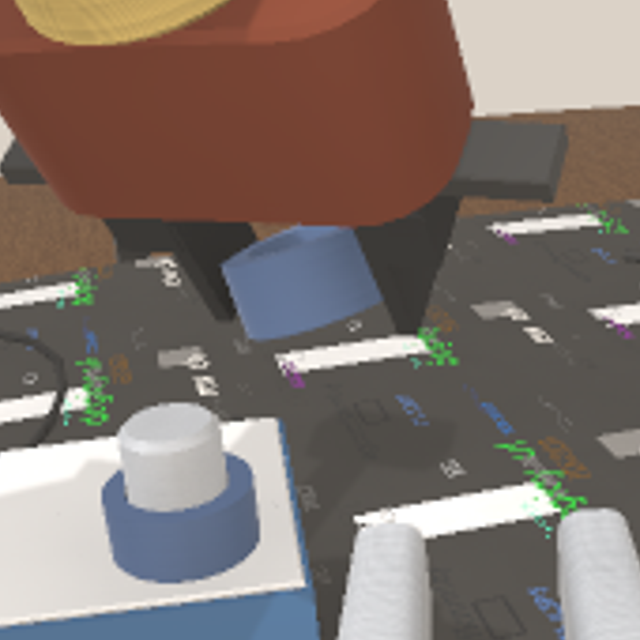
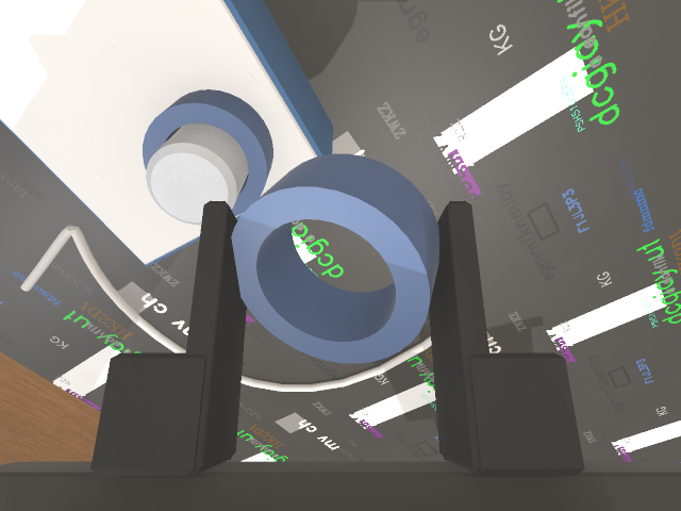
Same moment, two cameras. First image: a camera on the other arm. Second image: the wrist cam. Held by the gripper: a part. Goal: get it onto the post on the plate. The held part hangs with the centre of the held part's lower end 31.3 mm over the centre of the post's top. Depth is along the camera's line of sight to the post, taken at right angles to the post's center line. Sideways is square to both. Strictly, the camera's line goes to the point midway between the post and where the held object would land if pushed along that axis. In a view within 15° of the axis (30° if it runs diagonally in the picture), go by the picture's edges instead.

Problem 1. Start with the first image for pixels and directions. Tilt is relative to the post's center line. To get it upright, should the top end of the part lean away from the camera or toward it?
toward
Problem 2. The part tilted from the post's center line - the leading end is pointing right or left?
Right
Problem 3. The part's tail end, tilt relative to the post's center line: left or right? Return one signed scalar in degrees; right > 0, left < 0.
-15.1
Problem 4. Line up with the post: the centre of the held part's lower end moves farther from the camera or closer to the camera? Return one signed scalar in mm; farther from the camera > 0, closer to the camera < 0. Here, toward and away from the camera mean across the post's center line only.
+18
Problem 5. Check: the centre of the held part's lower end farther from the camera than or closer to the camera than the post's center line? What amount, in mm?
18 mm closer
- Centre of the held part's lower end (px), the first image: (330, 305)
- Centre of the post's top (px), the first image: (167, 422)
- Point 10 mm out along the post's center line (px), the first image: (162, 383)
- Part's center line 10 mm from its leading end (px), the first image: (314, 262)
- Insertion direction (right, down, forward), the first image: [-0.01, 0.86, 0.51]
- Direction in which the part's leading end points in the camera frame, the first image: [0.29, 0.87, 0.39]
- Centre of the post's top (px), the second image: (189, 189)
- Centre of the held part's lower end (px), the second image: (349, 241)
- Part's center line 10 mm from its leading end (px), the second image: (334, 266)
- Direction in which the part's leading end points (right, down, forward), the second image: [0.31, -0.52, 0.80]
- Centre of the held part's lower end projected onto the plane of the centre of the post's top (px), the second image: (346, 179)
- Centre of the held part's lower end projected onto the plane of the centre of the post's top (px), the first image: (339, 435)
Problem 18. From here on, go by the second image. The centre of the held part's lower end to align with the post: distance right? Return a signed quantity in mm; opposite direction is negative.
-39
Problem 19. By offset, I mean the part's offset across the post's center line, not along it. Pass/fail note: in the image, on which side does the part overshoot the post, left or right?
Right
